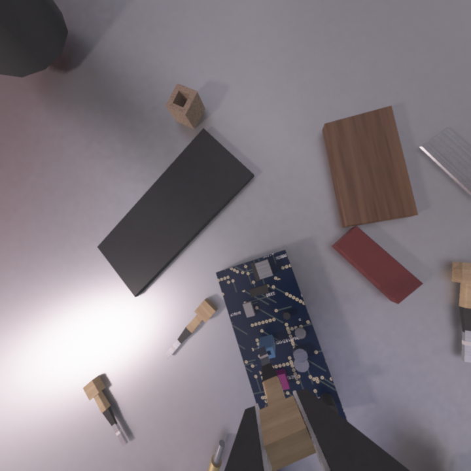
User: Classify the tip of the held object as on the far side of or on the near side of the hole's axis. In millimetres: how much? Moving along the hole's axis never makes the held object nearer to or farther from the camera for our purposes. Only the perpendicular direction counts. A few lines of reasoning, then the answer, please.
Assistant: Leading end at (261,348), hole at (266,353)
Gap along the axis ≈ 0.5 mm
Pushed straight in, it lands at (262,348)
Its miss has a component of 3.9 px to the near side
Scale that way ≈ 2.03 px/mm
Offset = 3.9 / 2.03 = 1.9 mm
Final answer: 1.9 mm to the near side

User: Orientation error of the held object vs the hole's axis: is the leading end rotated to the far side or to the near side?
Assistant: Far side

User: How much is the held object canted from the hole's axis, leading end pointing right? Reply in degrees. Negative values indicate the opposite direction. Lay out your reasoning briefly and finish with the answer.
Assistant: Leading end at (261,348)
50 mm back along its center line: (289,447)
If it were straight, that would be at (249,456)
The difference has a component of 40.7 px right
At about 4.53 px/mm, that's 40.7 / 4.53 = 9.0 mm
Its rear end leans asin(9.0 / 50) = 10° that way, so its leading end points left
Final answer: -10

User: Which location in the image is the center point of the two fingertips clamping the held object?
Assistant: (278,406)

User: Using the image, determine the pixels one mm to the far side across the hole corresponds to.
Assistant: 2.0

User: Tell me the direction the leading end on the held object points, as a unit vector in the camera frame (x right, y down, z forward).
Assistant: [0.02, 0.12, 0.99]

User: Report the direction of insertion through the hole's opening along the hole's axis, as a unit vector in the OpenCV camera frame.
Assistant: [0.21, 0.06, 0.98]
